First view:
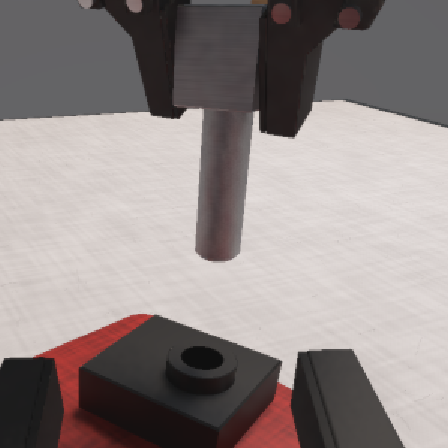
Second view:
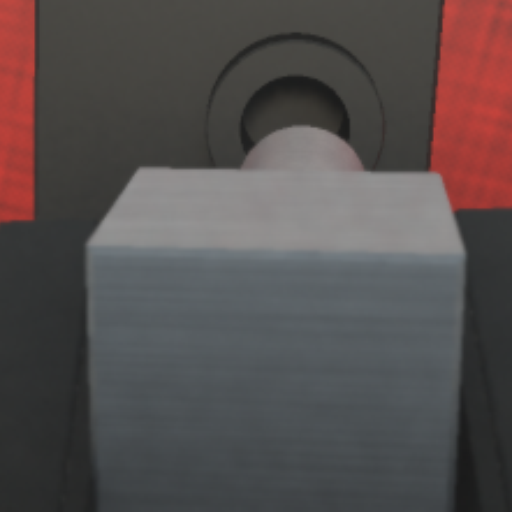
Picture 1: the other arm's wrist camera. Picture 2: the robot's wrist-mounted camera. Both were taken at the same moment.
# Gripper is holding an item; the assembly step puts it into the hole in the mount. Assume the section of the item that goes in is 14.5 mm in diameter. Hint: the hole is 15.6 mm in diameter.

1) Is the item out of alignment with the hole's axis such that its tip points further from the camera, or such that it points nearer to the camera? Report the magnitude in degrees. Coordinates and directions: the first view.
nearer, 2°
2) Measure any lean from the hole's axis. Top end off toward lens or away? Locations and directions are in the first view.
away
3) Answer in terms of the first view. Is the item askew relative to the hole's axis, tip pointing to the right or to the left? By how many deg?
right, 3°
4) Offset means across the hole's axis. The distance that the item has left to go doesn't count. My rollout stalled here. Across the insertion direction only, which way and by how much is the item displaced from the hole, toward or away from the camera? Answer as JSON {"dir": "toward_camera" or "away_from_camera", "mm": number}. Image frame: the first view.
{"dir": "away_from_camera", "mm": 1.3}
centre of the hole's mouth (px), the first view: (202, 357)
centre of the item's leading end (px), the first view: (216, 256)
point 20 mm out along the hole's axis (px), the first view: (208, 309)
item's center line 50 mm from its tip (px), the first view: (230, 89)
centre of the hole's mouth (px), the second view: (294, 129)
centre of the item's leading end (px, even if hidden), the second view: (302, 186)
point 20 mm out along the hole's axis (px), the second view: (298, 160)
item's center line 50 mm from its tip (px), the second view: (283, 326)
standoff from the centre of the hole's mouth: 0.0394 m
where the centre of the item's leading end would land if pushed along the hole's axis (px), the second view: (294, 120)
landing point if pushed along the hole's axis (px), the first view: (203, 356)
